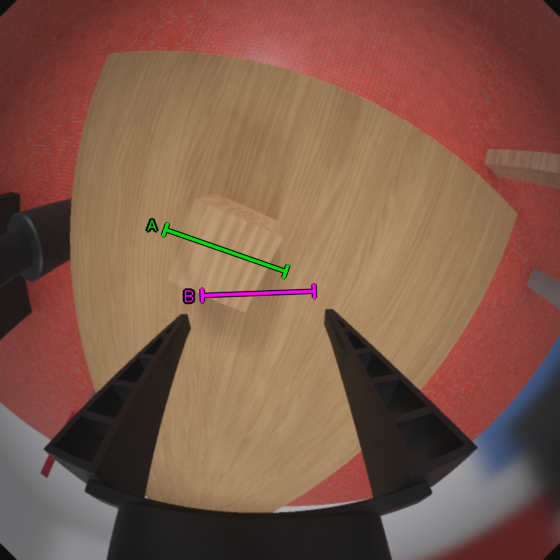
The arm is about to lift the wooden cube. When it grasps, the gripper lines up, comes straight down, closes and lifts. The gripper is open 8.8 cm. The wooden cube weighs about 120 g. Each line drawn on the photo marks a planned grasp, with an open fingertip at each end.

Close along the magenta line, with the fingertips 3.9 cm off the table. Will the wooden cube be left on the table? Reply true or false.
true
